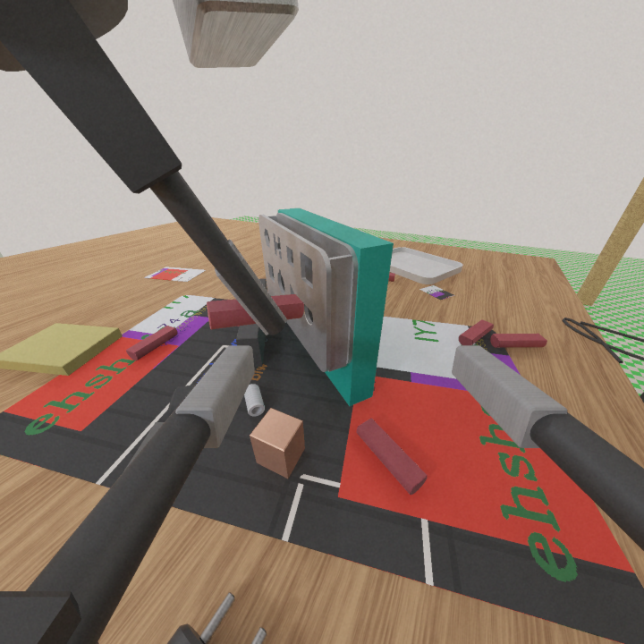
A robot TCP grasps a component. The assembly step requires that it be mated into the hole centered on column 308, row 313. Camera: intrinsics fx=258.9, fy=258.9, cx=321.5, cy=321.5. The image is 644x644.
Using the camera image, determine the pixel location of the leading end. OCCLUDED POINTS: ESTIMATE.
(299, 305)
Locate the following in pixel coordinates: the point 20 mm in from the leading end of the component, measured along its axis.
(266, 308)
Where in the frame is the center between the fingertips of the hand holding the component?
(268, 312)
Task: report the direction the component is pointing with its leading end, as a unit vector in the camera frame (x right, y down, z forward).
[0.90, -0.13, 0.43]
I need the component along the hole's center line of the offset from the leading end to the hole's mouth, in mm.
15.2
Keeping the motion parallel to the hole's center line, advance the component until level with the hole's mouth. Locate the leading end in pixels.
(322, 299)
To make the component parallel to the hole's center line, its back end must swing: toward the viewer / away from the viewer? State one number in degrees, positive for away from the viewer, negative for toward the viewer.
3
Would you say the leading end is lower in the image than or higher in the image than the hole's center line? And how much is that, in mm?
7.0 mm higher
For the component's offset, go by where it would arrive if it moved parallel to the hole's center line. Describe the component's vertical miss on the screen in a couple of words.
Too far up
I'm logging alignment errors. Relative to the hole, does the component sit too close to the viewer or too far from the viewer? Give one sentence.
It sits too close to the viewer.
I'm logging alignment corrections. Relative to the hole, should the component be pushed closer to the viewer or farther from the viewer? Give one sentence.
It should be pushed farther from the viewer.
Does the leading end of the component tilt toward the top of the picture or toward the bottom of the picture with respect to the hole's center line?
down
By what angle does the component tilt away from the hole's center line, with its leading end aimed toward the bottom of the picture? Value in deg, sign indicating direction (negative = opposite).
7
